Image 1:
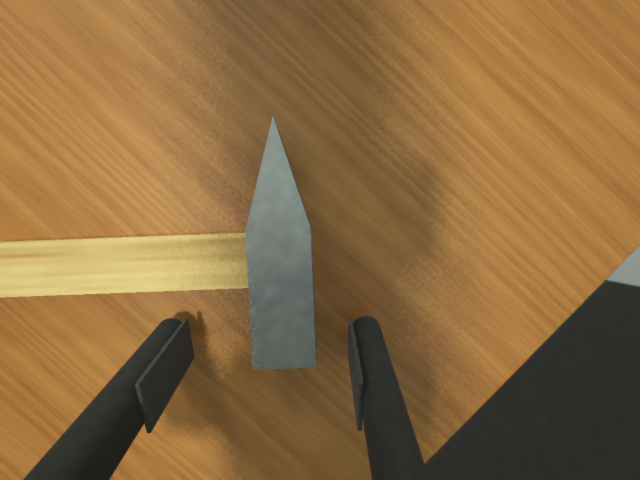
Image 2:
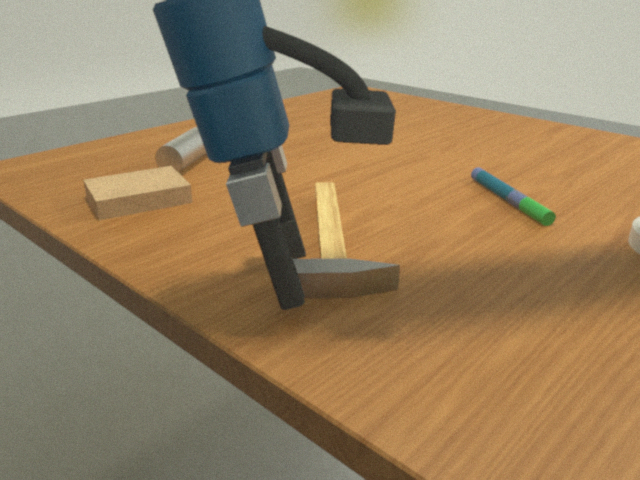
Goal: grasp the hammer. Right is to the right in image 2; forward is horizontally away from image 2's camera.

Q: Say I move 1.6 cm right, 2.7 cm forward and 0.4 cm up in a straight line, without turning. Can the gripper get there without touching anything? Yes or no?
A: No
